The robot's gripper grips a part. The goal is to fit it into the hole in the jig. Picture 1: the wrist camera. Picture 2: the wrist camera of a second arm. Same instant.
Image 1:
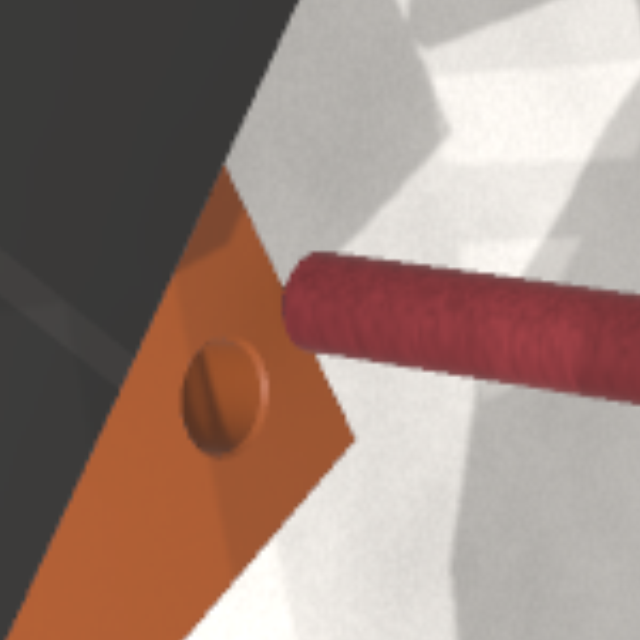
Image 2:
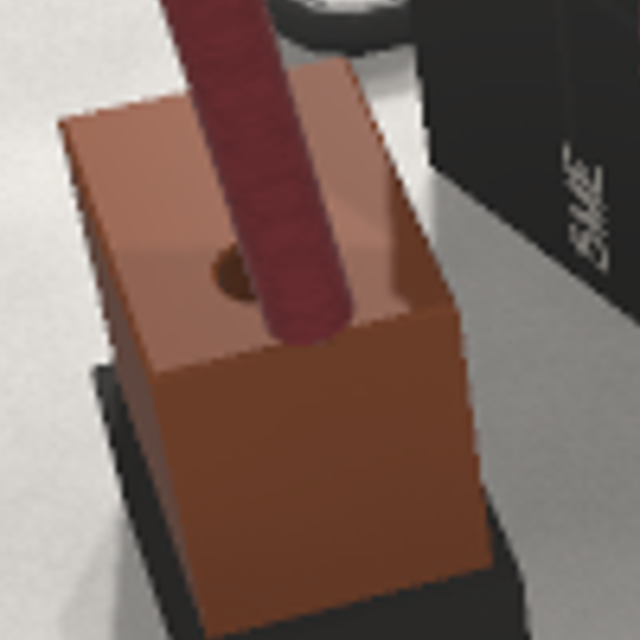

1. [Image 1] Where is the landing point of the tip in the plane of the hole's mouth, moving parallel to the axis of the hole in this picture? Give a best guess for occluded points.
[290, 299]
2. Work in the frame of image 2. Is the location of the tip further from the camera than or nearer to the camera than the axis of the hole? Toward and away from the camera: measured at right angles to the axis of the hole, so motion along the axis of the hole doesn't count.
Nearer
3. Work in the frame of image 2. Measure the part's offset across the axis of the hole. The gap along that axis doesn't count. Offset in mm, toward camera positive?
9.2 mm
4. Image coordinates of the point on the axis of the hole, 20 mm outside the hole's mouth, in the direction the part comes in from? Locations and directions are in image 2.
[229, 74]
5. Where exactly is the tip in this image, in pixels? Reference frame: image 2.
[311, 319]
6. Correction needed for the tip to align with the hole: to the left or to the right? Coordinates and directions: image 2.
Left
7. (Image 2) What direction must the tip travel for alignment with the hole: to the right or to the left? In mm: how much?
Left, 2.9 mm
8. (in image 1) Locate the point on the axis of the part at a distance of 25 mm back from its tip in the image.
[591, 342]
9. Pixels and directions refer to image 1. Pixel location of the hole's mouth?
[225, 397]
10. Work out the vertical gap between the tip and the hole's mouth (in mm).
1.9 mm
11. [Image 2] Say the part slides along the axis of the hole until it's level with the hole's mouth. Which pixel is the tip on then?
[314, 336]
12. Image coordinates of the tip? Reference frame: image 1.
[309, 300]
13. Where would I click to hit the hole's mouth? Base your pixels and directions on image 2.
[265, 269]
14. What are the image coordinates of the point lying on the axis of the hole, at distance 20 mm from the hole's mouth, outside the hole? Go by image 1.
[443, 412]
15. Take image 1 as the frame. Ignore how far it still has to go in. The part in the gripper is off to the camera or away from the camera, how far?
Away from the camera, 6.2 mm.
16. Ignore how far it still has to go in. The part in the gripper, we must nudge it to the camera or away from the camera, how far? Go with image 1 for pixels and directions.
To the camera, 6.2 mm.
